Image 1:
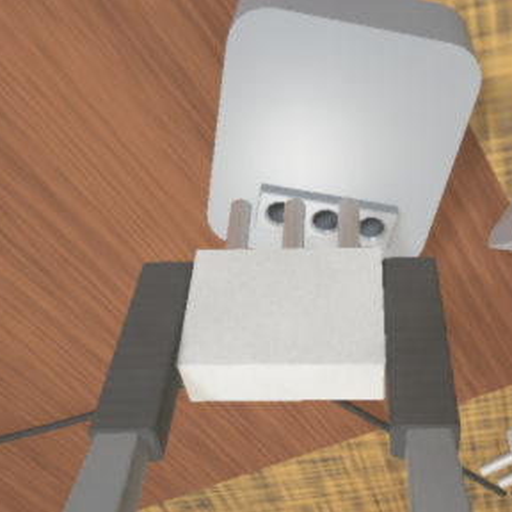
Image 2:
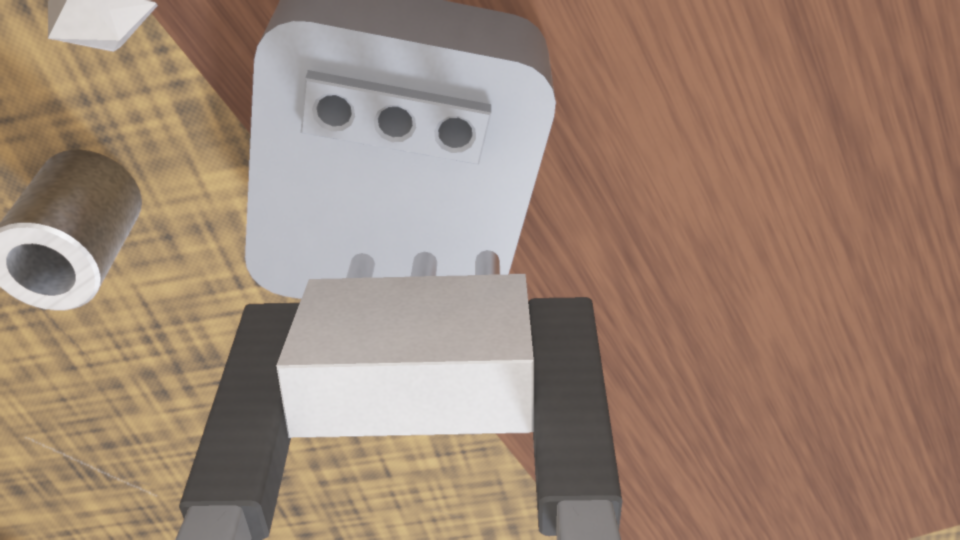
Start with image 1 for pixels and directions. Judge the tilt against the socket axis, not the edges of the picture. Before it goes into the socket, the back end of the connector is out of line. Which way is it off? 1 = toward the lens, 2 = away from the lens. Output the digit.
2
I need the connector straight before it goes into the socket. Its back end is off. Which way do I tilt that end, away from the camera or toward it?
Toward the camera.
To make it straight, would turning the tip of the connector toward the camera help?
No
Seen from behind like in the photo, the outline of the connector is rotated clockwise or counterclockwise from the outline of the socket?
counterclockwise
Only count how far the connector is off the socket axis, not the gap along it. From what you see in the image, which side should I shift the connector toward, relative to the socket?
The right
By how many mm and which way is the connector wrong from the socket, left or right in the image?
7.6 mm left
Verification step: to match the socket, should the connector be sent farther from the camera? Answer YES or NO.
YES
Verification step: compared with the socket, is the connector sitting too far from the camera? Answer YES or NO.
NO
